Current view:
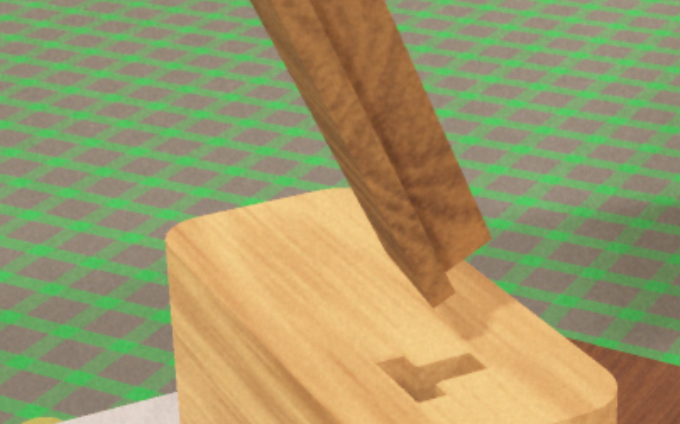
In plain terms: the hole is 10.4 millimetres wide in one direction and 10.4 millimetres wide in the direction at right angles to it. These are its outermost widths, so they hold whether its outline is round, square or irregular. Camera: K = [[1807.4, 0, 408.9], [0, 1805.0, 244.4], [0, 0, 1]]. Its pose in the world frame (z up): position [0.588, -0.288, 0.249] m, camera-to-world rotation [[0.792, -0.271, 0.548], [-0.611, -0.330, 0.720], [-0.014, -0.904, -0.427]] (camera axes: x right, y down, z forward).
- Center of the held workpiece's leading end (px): (447, 257)
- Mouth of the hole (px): (438, 367)
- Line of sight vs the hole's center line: 61 degrees
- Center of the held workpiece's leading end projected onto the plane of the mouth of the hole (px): (448, 365)
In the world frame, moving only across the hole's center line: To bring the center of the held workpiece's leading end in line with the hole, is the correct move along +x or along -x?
-x
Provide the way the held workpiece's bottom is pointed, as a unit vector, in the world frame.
[0.50, 0.20, -0.84]
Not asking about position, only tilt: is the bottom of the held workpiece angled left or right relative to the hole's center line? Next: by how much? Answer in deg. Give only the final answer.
16 degrees right
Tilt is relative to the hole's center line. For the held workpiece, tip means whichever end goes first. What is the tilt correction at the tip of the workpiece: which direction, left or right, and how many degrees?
Left, 16°
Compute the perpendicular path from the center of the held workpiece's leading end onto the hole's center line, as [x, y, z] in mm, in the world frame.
[-1.2, 0.2, 0.0]
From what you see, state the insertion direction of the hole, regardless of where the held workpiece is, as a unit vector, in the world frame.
[0.00, 0.00, -1.00]
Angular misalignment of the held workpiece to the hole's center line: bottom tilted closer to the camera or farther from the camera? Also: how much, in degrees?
29 degrees farther
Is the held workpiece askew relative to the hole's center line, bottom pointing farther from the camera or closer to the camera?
Farther
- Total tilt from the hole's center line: 33 degrees
